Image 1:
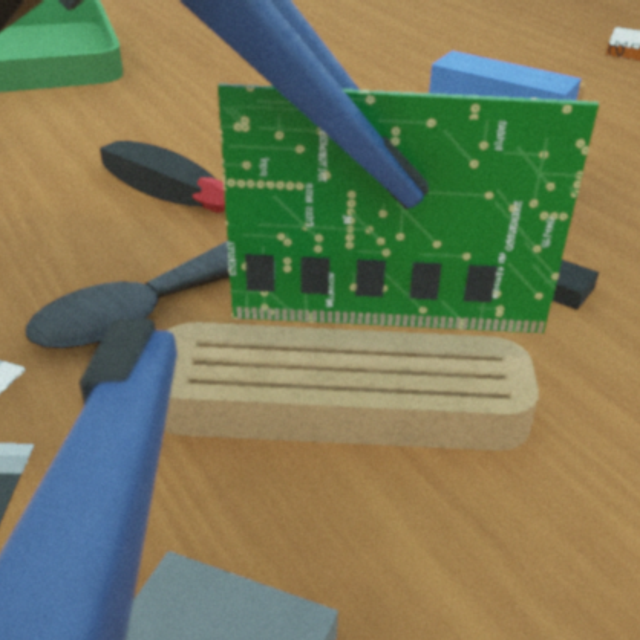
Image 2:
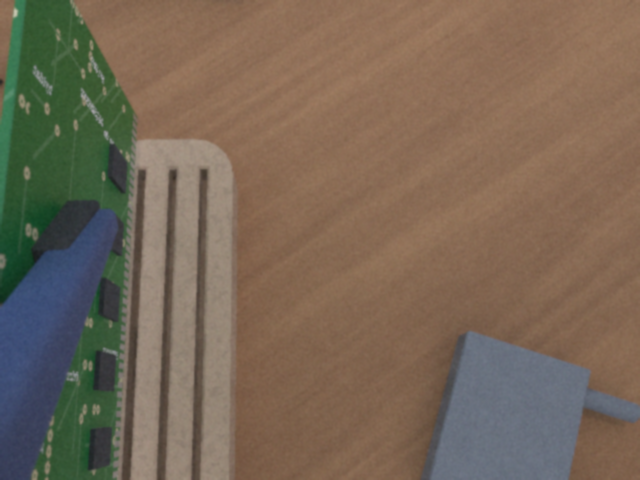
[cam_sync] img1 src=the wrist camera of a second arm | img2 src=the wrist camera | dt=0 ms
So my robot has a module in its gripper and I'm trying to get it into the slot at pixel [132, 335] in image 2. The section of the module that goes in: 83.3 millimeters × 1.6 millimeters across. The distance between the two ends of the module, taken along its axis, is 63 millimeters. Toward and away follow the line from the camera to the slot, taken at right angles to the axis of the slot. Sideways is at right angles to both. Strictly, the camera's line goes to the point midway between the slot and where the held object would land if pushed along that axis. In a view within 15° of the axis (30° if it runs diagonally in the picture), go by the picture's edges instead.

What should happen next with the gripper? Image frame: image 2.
Move the module 8 mm down in the image and 5 mm closer to the camera. Then guide it straight in.
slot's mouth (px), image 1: [350, 350]
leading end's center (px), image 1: [388, 324]
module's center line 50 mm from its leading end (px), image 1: [403, 148]
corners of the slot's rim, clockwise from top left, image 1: [204, 341], [496, 355], [497, 359], [203, 345]
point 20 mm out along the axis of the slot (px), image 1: [353, 290]
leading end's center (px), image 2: [124, 287]
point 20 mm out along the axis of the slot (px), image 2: [107, 324]
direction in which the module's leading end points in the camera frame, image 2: [-0.03, 0.26, 0.97]
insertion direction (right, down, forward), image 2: [-0.02, 0.26, 0.97]
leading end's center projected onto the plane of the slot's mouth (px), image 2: [135, 294]
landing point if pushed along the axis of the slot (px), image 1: [385, 352]
